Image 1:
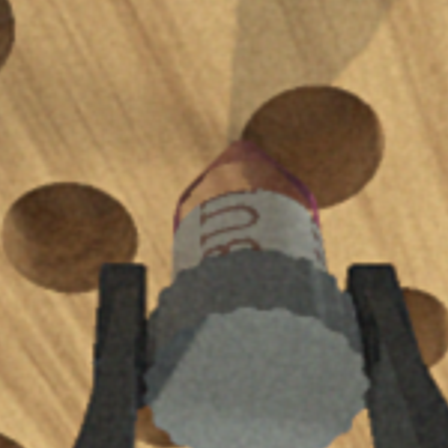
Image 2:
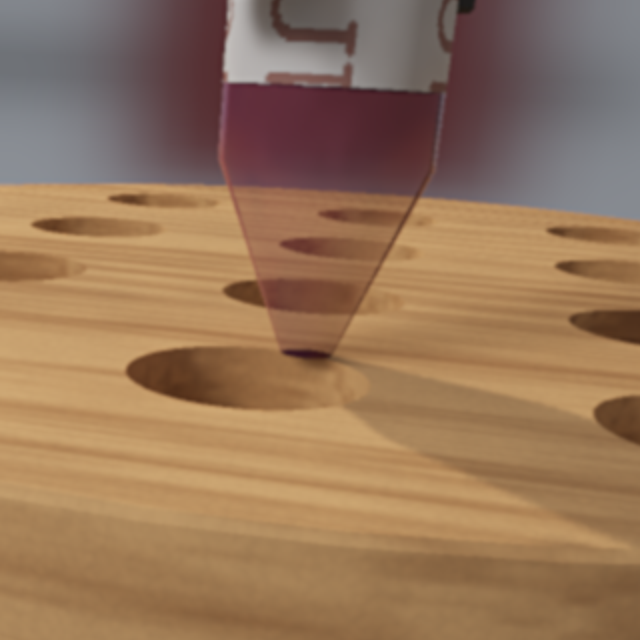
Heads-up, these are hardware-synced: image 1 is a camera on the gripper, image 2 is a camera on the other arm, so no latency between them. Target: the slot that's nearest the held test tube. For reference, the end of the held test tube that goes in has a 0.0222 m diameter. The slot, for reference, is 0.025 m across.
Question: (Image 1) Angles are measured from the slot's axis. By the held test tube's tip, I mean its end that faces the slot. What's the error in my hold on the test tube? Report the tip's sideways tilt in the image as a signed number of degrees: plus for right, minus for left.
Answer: 2°

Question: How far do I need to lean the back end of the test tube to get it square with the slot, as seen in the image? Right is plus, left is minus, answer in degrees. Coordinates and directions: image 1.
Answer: 2°

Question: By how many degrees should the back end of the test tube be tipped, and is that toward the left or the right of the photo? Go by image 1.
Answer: 2°, toward the right.

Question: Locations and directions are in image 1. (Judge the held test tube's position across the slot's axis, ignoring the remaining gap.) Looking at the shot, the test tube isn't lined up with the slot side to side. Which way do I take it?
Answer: Right
